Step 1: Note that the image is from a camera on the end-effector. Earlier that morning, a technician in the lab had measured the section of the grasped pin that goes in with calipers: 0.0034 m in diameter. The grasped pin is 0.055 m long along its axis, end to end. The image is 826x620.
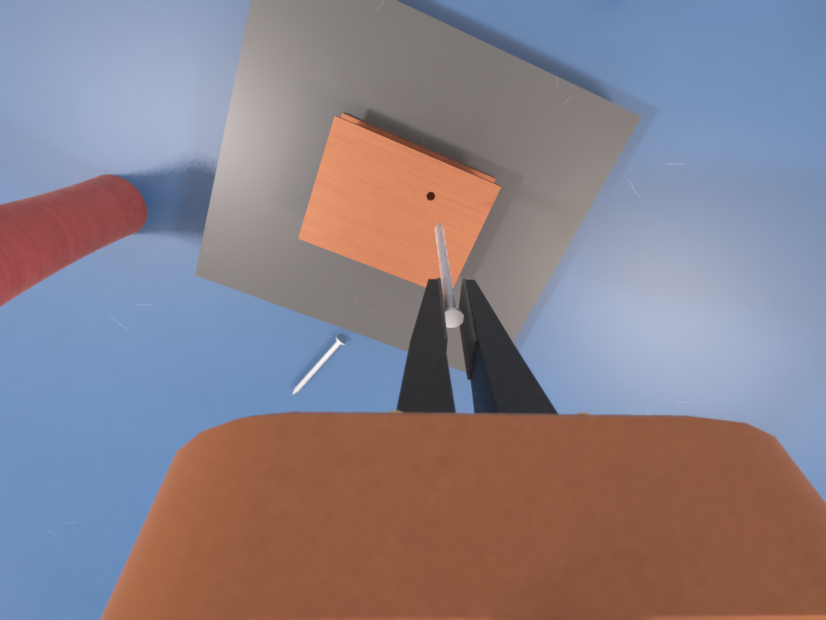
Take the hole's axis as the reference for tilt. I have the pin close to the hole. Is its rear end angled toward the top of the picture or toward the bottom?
Bottom
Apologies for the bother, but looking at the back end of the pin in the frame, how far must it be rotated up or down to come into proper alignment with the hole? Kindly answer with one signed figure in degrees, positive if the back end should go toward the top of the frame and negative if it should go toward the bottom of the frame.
+17°
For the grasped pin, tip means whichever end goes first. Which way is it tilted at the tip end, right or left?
left
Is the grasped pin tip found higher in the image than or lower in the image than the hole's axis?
lower
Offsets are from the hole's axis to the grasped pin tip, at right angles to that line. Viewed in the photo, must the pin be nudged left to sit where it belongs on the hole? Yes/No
Yes
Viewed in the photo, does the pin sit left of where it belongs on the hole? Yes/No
No
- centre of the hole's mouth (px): (430, 196)
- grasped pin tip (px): (438, 221)
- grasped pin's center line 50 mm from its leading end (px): (450, 307)
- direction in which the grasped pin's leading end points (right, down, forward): [-0.04, -0.68, 0.73]
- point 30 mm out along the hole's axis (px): (430, 212)
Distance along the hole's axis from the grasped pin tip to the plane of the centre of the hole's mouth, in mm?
Can't tell exactly from nearly end-on: roughly 18 to 41 mm. A side view would settle it.
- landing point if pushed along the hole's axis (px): (436, 203)
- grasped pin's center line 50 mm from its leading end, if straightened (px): (440, 266)
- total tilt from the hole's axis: 17°
